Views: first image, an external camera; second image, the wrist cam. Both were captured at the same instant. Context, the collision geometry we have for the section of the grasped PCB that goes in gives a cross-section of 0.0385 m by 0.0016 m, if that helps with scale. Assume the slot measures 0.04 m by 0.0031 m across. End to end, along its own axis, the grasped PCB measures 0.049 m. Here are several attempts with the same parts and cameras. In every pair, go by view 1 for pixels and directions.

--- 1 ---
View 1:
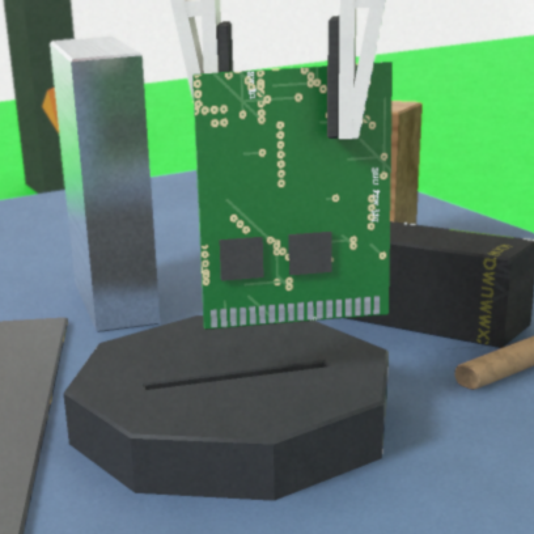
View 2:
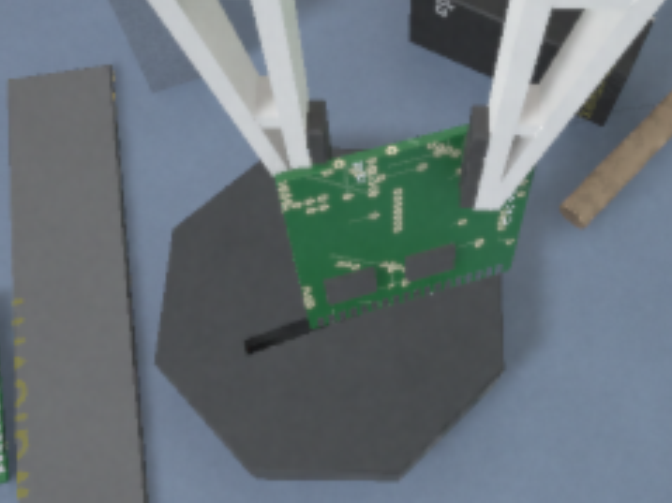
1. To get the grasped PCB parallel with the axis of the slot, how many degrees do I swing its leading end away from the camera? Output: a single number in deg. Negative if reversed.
7
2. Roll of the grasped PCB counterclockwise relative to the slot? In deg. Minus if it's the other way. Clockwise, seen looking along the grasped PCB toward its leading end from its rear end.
-4
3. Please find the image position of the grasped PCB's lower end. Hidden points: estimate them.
(296, 321)
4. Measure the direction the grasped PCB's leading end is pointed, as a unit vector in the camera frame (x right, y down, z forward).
[0.06, 0.93, 0.36]

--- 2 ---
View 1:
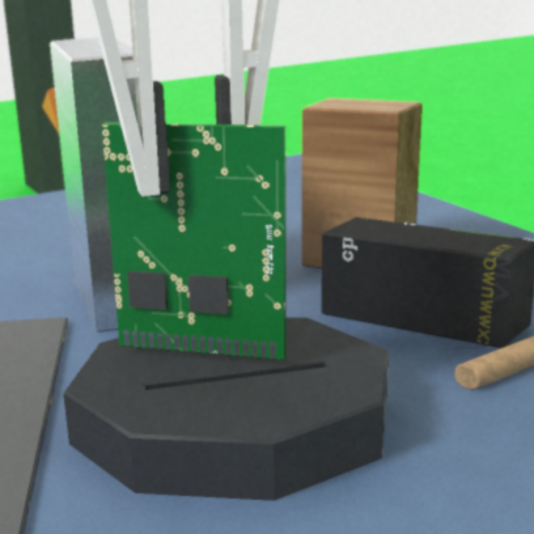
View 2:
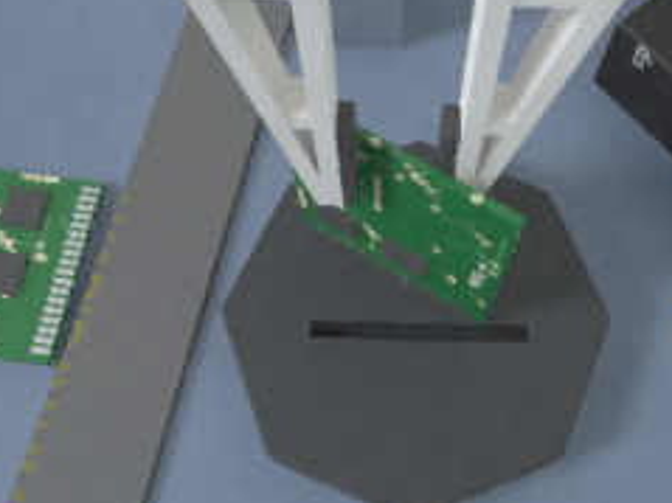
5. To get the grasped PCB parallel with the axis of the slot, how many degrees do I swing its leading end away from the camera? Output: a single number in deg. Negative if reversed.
-1
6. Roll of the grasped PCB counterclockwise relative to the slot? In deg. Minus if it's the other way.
-30
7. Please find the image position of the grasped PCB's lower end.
(200, 351)
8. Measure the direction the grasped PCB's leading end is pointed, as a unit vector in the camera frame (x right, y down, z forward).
[0.05, 0.87, 0.48]

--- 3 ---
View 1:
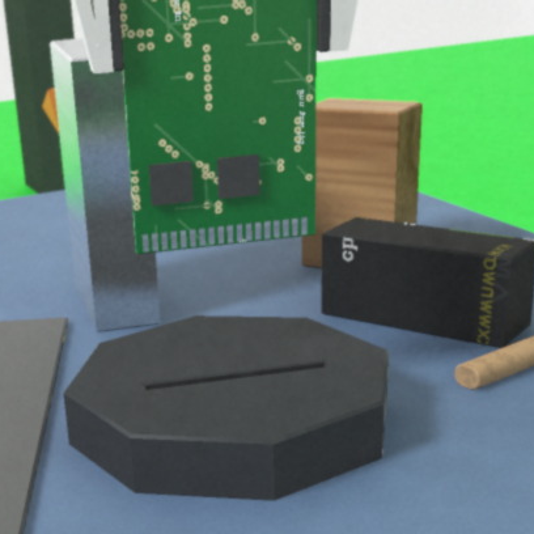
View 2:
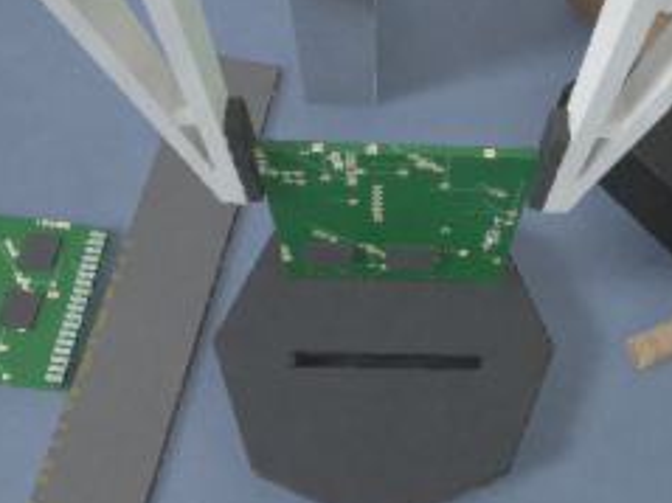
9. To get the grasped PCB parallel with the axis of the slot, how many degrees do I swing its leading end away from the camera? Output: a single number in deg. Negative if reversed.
1
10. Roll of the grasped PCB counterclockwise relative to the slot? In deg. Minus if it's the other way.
0
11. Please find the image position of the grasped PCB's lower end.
(226, 243)
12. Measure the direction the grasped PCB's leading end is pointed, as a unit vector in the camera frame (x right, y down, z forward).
[0.06, 0.88, 0.46]

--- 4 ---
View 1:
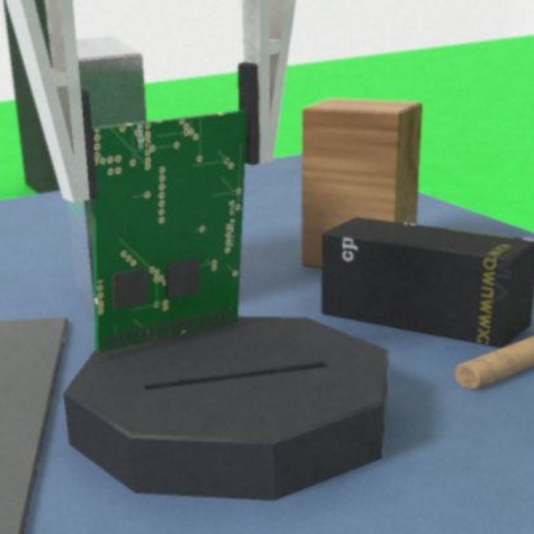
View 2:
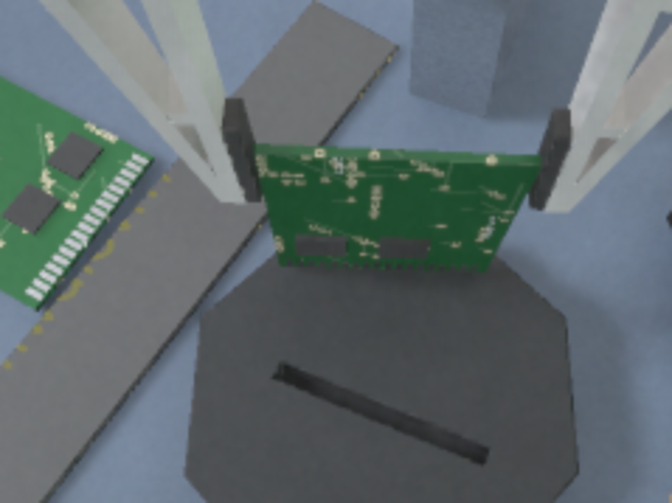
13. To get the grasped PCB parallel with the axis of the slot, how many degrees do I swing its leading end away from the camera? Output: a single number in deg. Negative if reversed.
-1
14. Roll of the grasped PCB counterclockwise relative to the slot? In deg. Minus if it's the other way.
22
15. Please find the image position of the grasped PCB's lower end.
(168, 335)
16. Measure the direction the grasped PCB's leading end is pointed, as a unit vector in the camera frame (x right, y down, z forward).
[-0.01, 0.87, 0.49]

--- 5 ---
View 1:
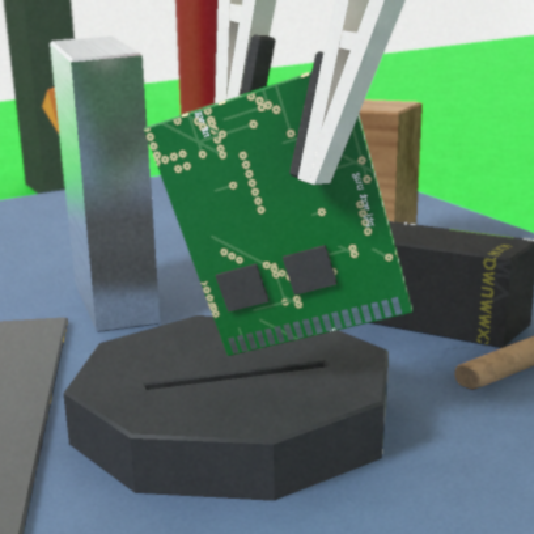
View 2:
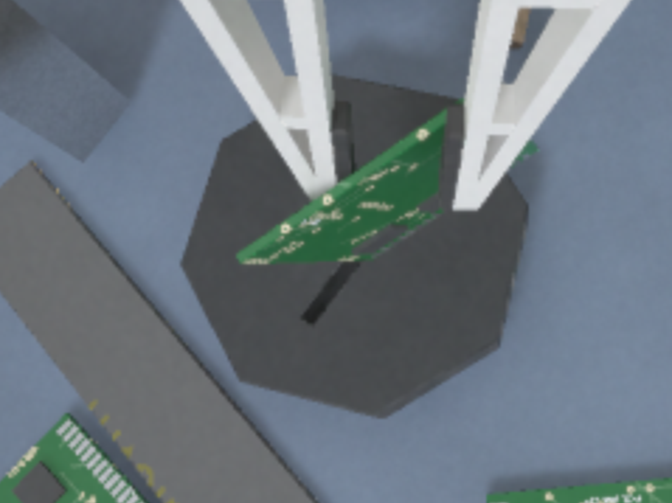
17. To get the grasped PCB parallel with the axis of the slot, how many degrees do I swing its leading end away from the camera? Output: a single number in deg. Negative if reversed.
-2
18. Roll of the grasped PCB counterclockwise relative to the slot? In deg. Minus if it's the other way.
-24
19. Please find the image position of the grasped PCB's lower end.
(317, 333)
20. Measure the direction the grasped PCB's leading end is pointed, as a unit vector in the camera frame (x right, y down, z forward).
[0.35, 0.82, 0.45]
